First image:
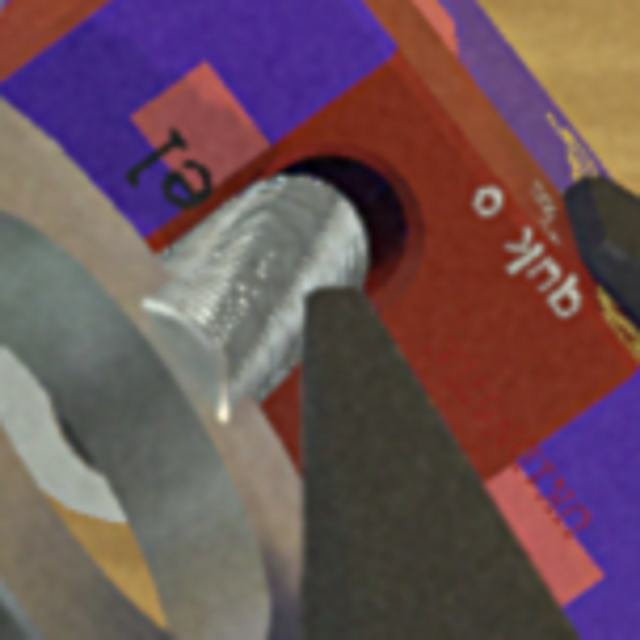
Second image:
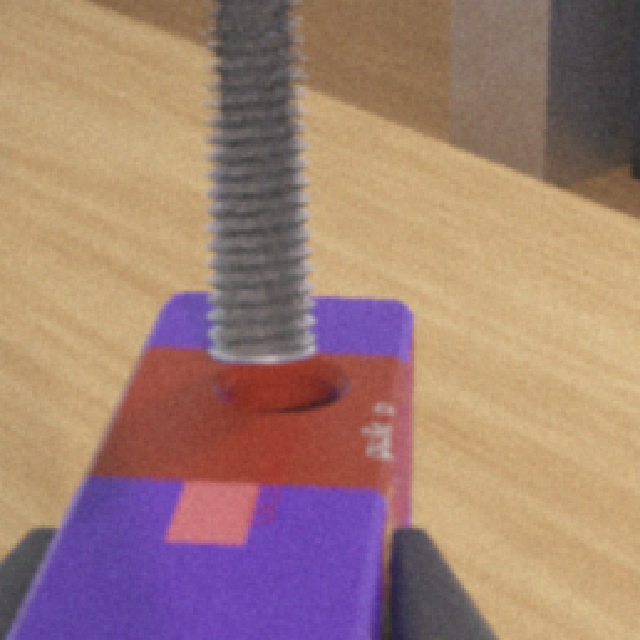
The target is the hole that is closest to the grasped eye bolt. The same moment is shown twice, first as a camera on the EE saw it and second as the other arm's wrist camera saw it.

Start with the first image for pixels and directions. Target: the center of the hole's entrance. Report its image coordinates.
[328, 236]

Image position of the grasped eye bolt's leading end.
[294, 251]

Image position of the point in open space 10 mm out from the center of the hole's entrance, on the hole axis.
[328, 305]

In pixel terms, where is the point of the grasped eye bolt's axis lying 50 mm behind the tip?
[30, 491]

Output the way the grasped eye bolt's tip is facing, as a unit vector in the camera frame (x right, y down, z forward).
[0.19, 0.06, 0.98]

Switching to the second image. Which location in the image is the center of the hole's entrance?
[281, 383]

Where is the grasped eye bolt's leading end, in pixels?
[262, 354]

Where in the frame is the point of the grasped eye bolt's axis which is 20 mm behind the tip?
[254, 79]

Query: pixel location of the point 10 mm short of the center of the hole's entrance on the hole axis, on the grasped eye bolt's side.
[281, 252]

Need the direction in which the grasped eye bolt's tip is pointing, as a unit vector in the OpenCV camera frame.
[0.03, 1.00, 0.00]

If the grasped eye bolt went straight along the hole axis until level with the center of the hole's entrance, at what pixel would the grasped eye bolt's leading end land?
[262, 377]

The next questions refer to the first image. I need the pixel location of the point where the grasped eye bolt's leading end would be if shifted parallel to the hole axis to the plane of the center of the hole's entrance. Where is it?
[294, 239]

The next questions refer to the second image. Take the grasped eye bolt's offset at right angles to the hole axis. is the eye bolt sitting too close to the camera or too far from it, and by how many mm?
too far from the camera, 1.1 mm

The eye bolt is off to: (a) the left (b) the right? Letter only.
a

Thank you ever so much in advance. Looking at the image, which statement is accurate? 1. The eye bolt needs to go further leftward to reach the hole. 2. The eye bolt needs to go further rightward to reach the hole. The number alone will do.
2

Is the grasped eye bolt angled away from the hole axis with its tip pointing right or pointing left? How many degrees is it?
right, 1°

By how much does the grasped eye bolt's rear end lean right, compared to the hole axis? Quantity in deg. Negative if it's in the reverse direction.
-1

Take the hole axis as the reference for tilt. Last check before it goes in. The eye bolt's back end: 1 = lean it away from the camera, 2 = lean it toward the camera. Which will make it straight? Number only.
2

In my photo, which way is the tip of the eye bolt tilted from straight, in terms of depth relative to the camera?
Toward the camera
